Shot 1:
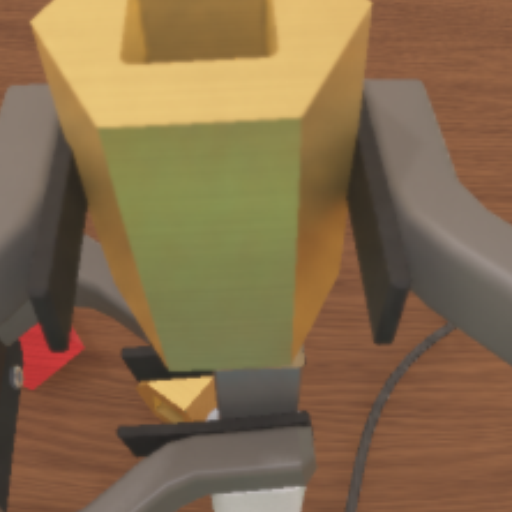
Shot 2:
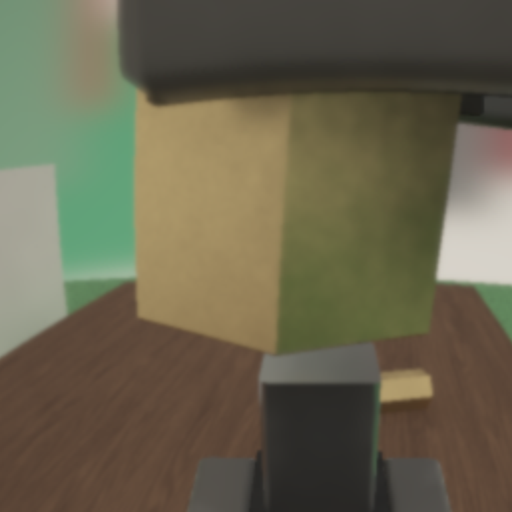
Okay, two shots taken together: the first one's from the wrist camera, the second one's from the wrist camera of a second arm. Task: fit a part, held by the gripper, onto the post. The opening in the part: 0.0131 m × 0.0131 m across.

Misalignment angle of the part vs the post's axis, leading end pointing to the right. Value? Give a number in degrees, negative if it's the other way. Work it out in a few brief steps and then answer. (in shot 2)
Leading end at x=286, y=300
10 mm back along its center line: x=292, y=202
If it were straight, that would be at x=286, y=201
The difference has a component of 5.9 px to the right
At about 10.48 px/mm, that's 5.9 / 10.48 = 0.6 mm
Its back end leans asin(0.6 / 10) = 3° that way, so its leading end points to the left
So: -3

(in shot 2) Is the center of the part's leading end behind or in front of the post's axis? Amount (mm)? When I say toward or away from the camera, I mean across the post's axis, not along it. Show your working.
Shot 2: leading end at x=286, y=300, post at x=320, y=360
Shot 1: leading end at x=226, y=280, post at x=256, y=330
Let g be the gap along the axis, d the offset away from shot 2's camera, and s the offset to the right in shot 2
s ≈ -3.6 mm
In shot 2 it looks 6.0 mm out along the axis: 0.93 g + 0.36 d + 0.01 s = 6.0
In shot 1 it looks -4.0 mm across the axis (right is positive): 1.0 d + 0.08 s = -4.0
Solving: g = 7.9 mm, d = -3.7 mm
So: 3.7 mm in front

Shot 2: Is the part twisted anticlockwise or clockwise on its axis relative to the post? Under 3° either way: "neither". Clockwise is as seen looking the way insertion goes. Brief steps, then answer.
Across its leading end, its midline runs from x=157, y=295 to x=416, y=309
Matched to the post, that would run from x=157, y=295 to x=416, y=309
So it's rolled about 0°
So: neither

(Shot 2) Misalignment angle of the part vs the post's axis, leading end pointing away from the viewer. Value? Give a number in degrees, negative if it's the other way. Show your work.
Leading end at x=286, y=300
10 mm back along its center line: x=292, y=202
If it were straight, that would be at x=286, y=201
The difference has a component of 0.3 px toward the viewer
At about 1.2 px/mm, that's 0.3 / 1.2 = 0.2 mm
Its back end leans asin(0.2 / 10) = 1° that way, so its leading end points away from the viewer
So: +1
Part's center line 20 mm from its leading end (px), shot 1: x=217, y=192
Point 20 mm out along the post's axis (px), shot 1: x=256, y=248
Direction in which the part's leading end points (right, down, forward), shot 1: [0.01, 0.72, 0.70]
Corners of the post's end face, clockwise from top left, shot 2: x=267, y=341, x=373, y=341, x=382, y=383, x=257, y=382
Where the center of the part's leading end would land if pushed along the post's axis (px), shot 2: x=287, y=373
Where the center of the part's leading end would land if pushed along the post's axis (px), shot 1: x=228, y=310
